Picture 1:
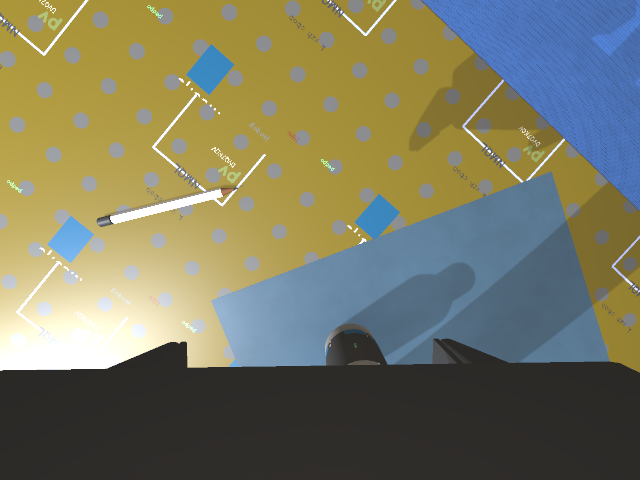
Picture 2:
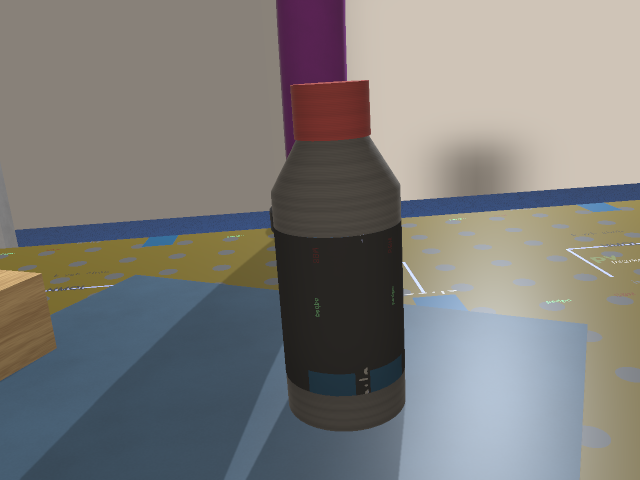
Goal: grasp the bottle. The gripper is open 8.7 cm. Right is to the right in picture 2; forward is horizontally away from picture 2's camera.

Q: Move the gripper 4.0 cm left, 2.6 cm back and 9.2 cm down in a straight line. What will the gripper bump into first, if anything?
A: Nothing
